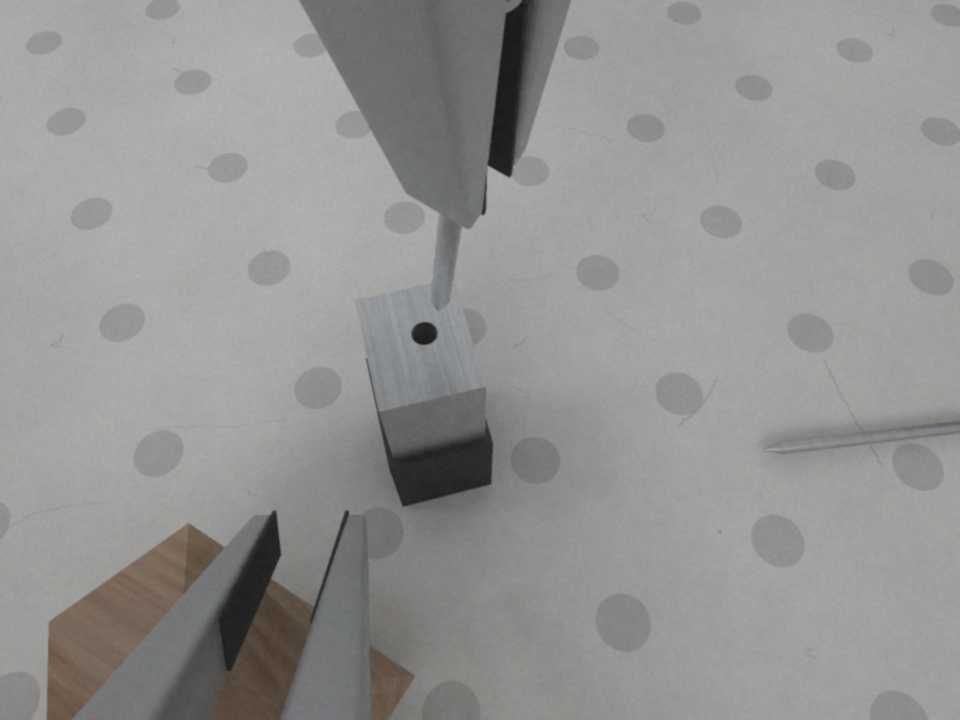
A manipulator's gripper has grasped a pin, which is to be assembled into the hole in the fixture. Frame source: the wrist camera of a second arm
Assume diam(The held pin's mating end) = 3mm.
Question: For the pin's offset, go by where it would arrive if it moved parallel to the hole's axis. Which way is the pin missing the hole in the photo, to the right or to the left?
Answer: It's missing it to the right.
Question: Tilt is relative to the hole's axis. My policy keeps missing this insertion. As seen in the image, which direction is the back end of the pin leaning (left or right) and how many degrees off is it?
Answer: Right, 5 degrees
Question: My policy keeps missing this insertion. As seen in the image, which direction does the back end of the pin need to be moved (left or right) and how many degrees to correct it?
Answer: Left, 5 degrees
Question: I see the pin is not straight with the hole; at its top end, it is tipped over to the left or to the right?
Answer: It is tipped to the right.
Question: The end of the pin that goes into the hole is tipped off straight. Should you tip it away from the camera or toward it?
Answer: toward
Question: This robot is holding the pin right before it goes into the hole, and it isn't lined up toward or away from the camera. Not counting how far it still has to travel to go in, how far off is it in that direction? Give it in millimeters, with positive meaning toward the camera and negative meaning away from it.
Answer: +2.0 mm
